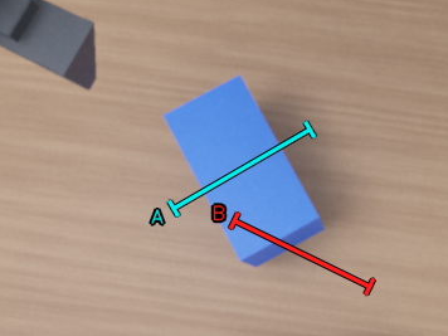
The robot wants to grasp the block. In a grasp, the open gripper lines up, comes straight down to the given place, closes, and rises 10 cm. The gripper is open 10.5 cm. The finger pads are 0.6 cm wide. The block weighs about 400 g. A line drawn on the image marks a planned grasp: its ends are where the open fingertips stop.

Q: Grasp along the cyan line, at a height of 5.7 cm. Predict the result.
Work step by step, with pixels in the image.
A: Open fingertips: (173, 208) and (309, 129)
Way in: clear.
The fingers overlap it by 1.2 cm from their tips.
Width at the pads: 5.7 cm
Once gripped, the pads press on it head-on.
Weight: about 400 g
Center of mass: (248, 175), 0.1 cm horizontally from the middle of where it's gripped
The pads can hold that.
Answer: It's held firmly, and lifts cleanly.
